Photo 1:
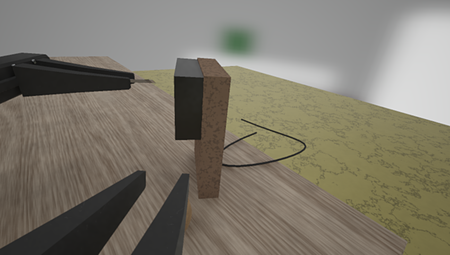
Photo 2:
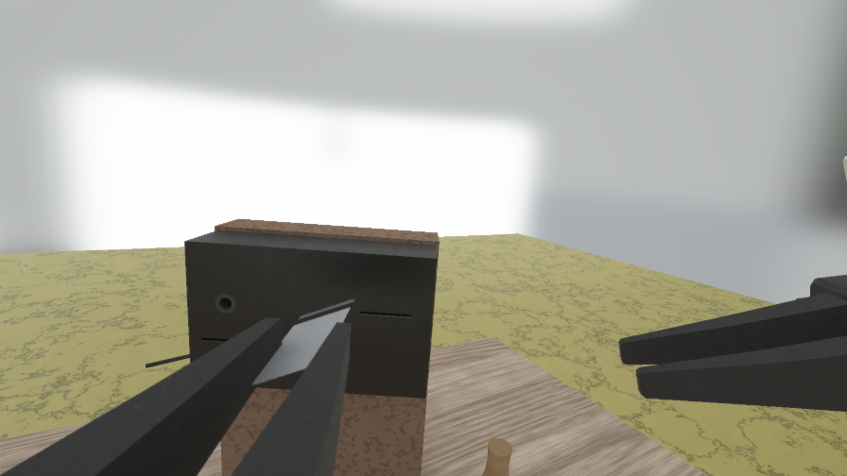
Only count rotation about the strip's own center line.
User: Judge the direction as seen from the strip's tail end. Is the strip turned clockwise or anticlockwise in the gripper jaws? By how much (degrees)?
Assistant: Anticlockwise, 23 degrees
